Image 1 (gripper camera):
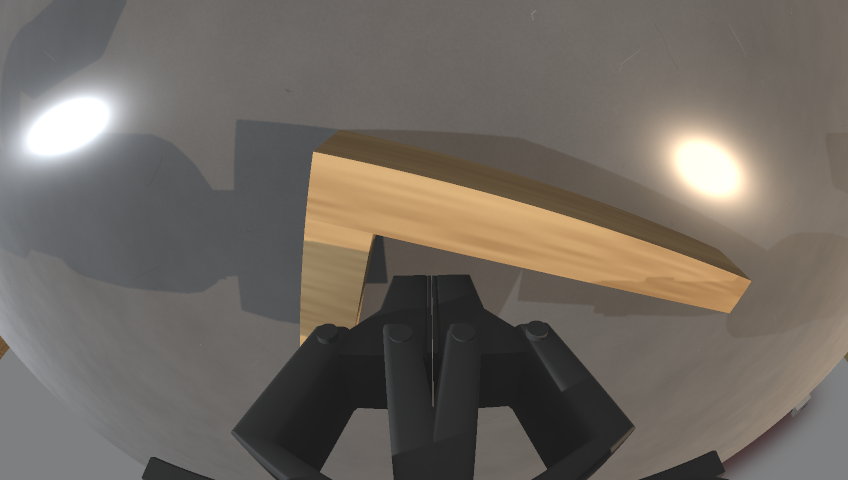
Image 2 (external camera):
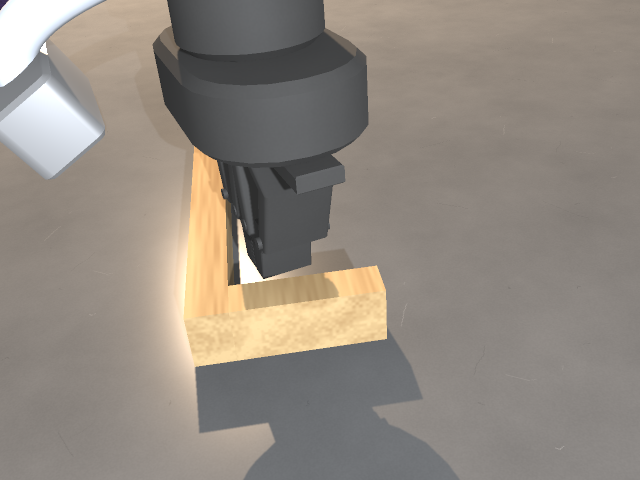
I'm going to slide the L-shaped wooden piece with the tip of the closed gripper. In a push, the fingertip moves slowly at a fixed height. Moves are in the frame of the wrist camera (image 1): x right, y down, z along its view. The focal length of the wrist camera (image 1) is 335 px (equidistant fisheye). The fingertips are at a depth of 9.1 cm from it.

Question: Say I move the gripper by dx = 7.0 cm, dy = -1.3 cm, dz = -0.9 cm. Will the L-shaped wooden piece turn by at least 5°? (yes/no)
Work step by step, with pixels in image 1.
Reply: The push goes from (431, 305) to (663, 255).
In image 1, it goes mostly right.
The center of mass is at (525, 253). Projected to the push's height, it's at (532, 268).
The push's line passes below the center of mass.
Pushing right, below the center of mass, turns it counterclockwise.
Answer: yes
